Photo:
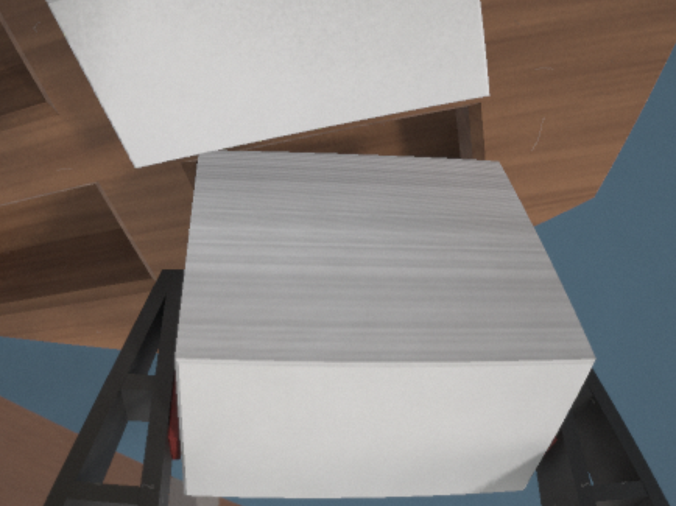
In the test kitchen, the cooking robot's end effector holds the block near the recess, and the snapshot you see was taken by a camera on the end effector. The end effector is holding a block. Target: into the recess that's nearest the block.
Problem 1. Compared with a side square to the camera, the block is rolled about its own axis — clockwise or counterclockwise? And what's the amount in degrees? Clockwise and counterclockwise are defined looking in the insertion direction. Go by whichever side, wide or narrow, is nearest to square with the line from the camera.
15° clockwise
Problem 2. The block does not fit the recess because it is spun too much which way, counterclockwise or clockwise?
clockwise
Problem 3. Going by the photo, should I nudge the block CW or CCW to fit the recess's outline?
Nudge it 18° CCW.
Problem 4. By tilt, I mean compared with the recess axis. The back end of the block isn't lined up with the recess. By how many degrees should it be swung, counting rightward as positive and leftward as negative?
-3°
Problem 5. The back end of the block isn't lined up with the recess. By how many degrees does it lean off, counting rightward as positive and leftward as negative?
+3°
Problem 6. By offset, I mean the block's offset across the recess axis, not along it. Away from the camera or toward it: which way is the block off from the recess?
toward
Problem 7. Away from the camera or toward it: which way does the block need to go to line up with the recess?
away
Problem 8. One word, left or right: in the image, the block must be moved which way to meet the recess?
right
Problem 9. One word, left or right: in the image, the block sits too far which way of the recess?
left
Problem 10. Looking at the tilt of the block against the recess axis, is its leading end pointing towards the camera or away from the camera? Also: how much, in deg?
9° away
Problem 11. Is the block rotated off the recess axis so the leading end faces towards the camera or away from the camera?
Away
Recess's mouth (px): (346, 199)
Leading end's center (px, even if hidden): (344, 224)
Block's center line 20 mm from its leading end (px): (359, 307)
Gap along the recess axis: 13.6 mm
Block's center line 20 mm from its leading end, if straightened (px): (353, 323)
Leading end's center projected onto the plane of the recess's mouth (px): (338, 169)
